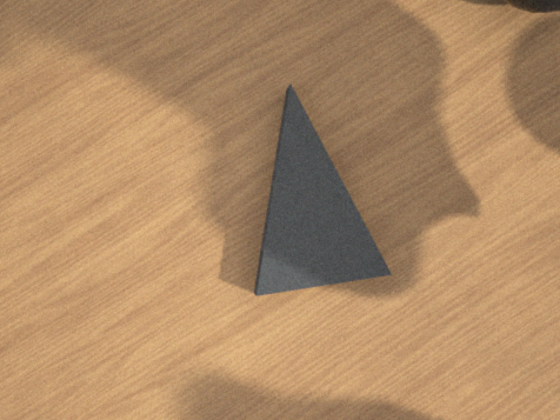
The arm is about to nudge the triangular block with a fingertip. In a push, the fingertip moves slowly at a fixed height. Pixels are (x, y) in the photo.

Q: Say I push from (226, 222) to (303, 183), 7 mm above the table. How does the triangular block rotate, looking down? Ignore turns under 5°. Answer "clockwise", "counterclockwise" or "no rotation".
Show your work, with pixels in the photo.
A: In the photo, it goes mostly right.
The center of mass is at (310, 217).
The push's line passes above the center of mass.
Pushing right, above the center of mass, turns it clockwise.
Answer: clockwise
